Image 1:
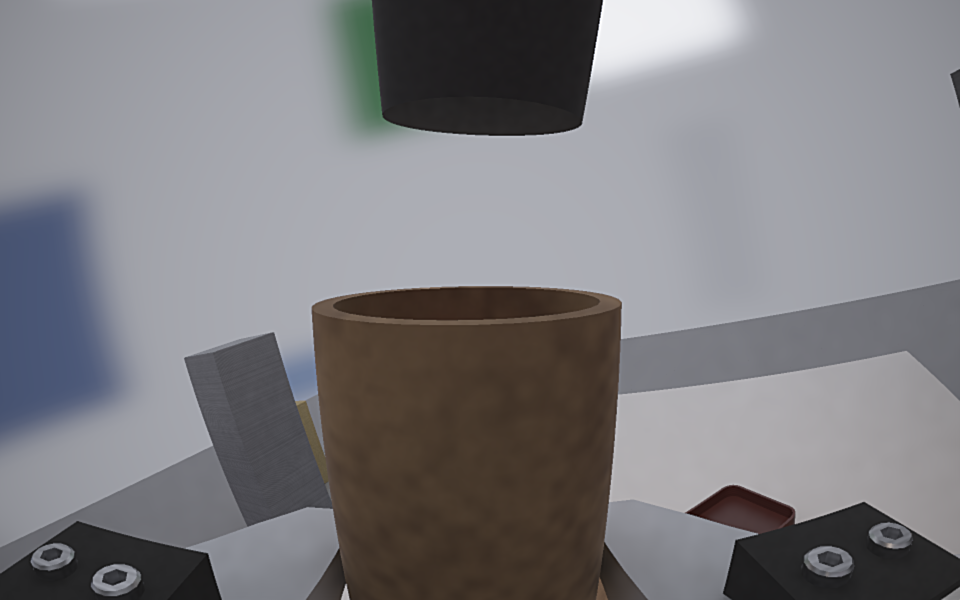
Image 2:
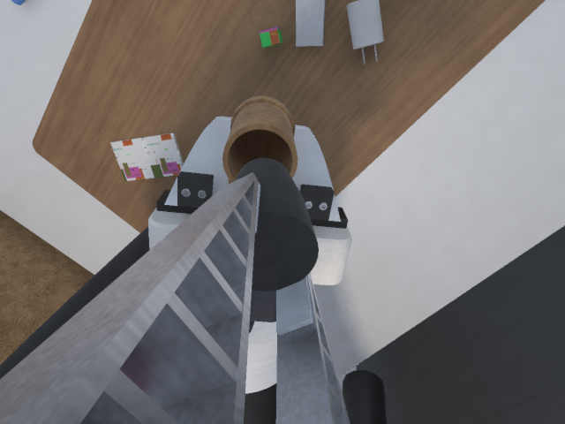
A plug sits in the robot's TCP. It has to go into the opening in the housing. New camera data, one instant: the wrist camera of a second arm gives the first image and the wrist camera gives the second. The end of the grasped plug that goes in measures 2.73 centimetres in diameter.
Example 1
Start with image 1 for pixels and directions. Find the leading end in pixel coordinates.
[482, 120]
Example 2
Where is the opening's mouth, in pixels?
[466, 299]
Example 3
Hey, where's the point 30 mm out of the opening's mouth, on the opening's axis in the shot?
[463, 30]
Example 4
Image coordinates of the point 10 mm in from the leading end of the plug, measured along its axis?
[485, 32]
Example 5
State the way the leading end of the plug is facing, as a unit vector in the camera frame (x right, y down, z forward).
[-0.04, 0.98, 0.19]
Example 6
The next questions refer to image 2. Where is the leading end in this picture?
[263, 182]
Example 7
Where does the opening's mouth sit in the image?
[260, 161]
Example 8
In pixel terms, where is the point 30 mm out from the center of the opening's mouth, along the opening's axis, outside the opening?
[258, 191]
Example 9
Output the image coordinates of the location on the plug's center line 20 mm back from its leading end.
[265, 210]
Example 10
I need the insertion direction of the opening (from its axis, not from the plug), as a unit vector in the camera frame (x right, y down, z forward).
[-0.03, -0.48, 0.88]
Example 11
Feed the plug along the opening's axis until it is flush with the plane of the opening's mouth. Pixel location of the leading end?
[264, 164]
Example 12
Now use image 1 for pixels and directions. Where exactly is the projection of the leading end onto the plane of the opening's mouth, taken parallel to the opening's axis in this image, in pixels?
[484, 300]
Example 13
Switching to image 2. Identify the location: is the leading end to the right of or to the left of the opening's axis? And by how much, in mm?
1.8 mm right
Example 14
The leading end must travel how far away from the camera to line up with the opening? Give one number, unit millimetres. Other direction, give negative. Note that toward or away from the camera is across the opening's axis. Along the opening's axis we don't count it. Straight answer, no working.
-1.4
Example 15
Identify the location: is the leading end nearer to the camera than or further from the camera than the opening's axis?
further
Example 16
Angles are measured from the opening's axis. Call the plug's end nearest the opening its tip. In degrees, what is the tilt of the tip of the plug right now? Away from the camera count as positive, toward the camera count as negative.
-4°
